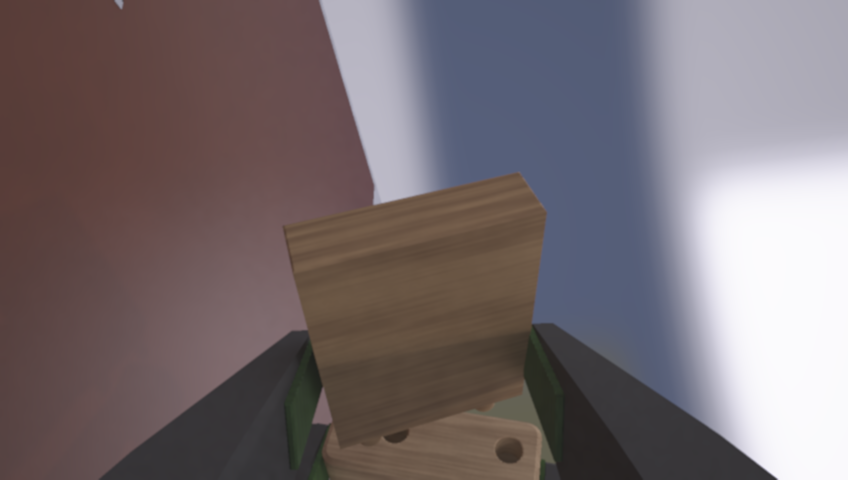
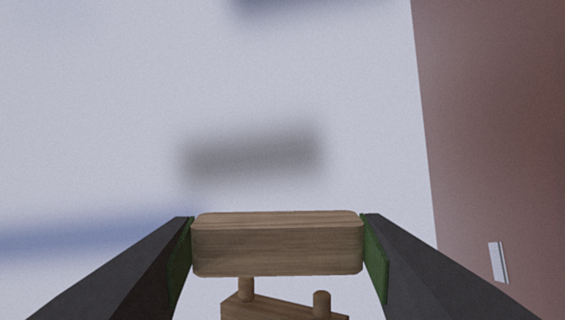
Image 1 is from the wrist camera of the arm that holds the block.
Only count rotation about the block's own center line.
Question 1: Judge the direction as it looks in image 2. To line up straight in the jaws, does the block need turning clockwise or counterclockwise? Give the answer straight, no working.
counterclockwise
